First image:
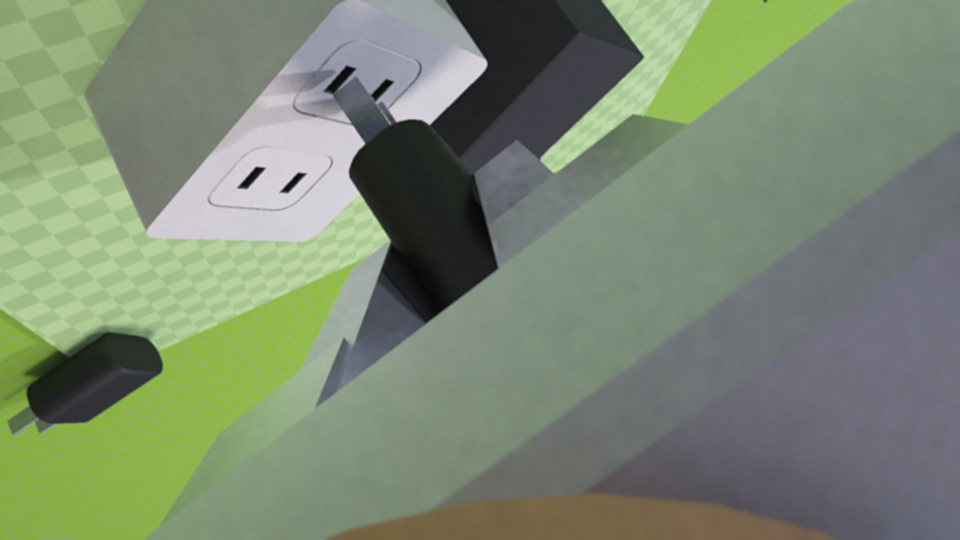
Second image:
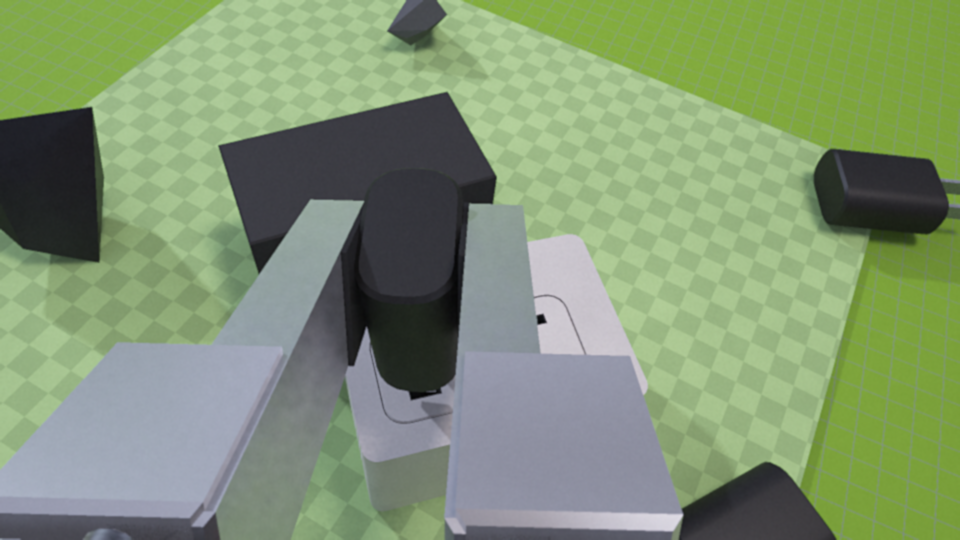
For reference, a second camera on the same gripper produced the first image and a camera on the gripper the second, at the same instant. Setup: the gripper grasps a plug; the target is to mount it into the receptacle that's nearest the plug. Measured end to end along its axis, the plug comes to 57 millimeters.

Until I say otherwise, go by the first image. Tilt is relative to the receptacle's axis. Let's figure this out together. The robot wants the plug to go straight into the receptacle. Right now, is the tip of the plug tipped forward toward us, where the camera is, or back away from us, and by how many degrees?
Back away from us, 2 degrees.

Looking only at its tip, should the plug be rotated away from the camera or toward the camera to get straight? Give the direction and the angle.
Toward the camera, 2°

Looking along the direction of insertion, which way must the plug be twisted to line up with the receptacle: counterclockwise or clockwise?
counterclockwise

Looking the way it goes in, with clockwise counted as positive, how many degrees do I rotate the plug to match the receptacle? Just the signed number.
-18
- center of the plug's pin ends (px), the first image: [359, 98]
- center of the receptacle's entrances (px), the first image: [360, 86]
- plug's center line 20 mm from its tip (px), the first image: [407, 168]
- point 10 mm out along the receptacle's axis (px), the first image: [381, 122]
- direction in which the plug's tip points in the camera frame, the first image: [-0.54, -0.78, 0.31]
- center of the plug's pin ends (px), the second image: [425, 365]
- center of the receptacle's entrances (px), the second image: [419, 368]
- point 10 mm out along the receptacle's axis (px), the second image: [419, 349]
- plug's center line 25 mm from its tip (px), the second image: [419, 315]
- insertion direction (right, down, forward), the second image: [-0.08, 0.56, 0.82]
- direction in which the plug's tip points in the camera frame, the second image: [-0.02, 0.55, 0.84]
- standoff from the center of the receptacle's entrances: 2 mm
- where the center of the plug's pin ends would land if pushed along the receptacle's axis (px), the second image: [424, 370]
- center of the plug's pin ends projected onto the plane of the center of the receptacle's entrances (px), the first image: [353, 90]

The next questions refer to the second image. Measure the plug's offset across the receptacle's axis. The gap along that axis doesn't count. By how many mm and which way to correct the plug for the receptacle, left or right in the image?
1 mm left

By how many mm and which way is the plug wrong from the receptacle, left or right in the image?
1 mm right
